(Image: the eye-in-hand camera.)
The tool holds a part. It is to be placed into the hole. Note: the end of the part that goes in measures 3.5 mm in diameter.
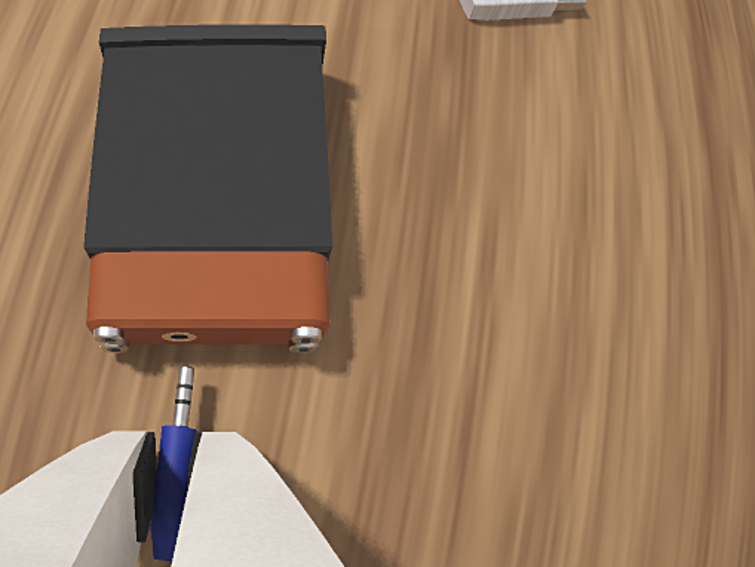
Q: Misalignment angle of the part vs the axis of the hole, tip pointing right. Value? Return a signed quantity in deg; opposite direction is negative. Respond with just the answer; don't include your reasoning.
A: +6
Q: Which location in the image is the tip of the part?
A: (187, 367)
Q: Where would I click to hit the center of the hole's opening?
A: (179, 336)
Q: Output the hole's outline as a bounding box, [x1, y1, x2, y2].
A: [170, 334, 188, 339]
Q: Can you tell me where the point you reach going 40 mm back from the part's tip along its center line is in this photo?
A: (166, 546)
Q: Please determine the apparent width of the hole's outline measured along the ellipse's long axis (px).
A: 18 px
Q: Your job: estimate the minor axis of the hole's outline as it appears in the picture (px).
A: 5 px
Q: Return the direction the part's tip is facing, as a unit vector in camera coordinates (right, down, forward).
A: [0.10, -0.95, 0.29]
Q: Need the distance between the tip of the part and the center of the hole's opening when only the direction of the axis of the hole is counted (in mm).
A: 6.8 mm
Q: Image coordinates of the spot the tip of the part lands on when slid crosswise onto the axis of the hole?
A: (178, 366)
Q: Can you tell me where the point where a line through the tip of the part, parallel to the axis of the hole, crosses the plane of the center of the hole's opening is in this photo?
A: (187, 337)
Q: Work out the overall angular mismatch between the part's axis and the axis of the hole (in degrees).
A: 6°
